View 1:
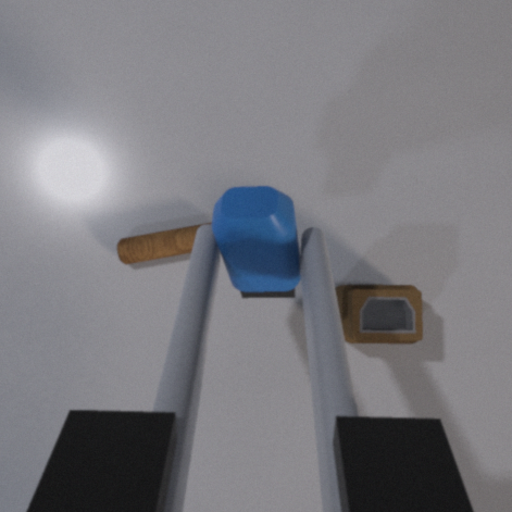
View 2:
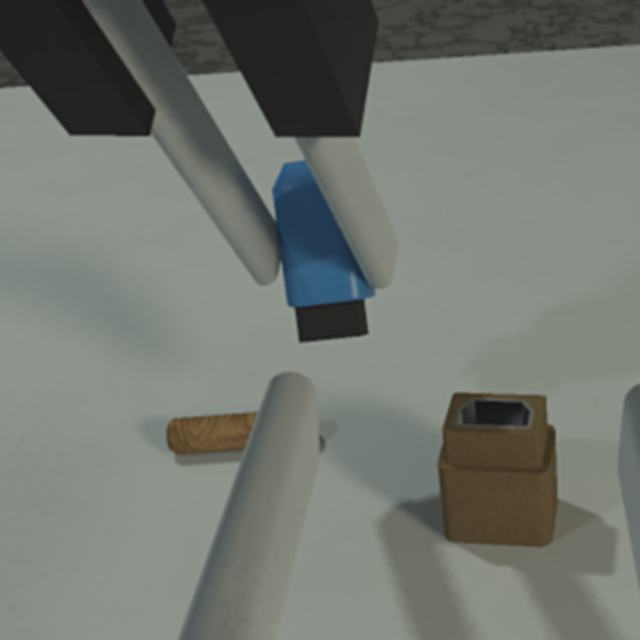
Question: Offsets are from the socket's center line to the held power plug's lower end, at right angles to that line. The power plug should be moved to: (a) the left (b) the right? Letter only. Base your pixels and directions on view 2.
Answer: b
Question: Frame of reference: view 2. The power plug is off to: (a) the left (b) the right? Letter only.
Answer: a
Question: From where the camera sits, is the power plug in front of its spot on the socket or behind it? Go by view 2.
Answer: behind
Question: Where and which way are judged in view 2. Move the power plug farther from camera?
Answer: No
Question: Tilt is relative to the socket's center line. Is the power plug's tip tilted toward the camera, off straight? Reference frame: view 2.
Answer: Yes.
